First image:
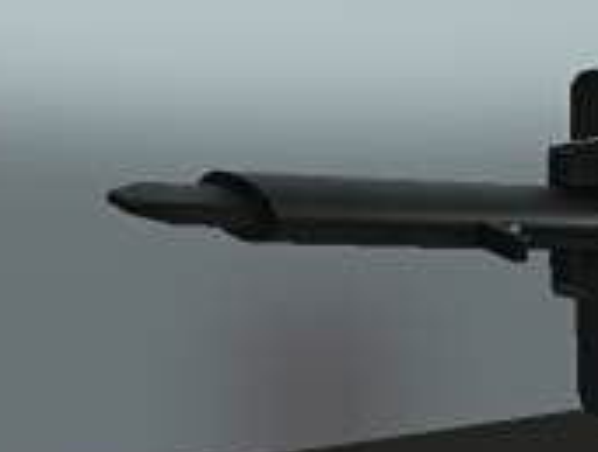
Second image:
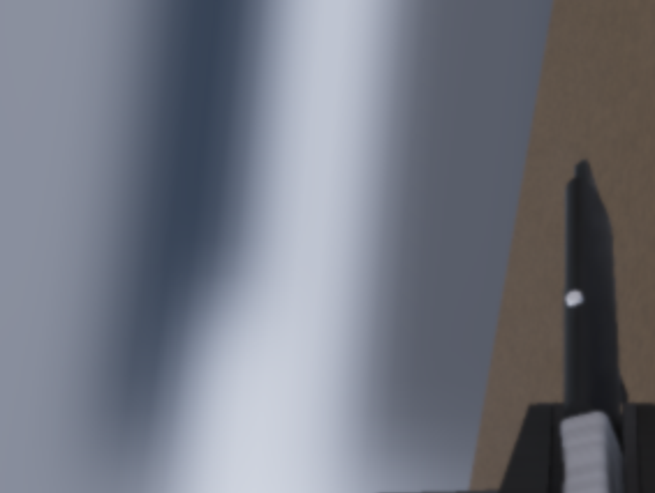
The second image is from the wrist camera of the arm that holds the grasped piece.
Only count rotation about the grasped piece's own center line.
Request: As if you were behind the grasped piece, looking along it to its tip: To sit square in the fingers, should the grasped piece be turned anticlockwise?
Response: No

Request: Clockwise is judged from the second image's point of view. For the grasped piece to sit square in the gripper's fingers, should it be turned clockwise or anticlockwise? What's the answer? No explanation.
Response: Clockwise

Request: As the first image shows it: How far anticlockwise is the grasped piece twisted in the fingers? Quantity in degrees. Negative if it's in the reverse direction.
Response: -16

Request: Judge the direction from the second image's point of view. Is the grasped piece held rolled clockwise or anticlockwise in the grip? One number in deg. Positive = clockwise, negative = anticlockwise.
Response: -16
